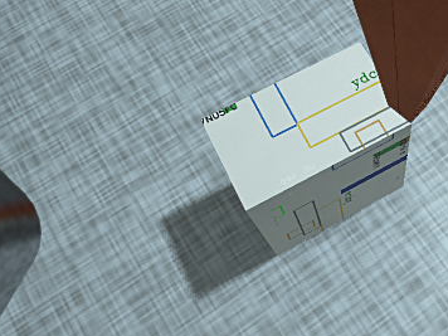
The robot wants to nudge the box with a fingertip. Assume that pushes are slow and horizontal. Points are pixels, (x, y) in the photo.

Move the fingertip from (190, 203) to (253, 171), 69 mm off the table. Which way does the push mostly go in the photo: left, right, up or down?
right

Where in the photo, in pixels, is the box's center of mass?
(315, 157)

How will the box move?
It slides along with almost no turn.
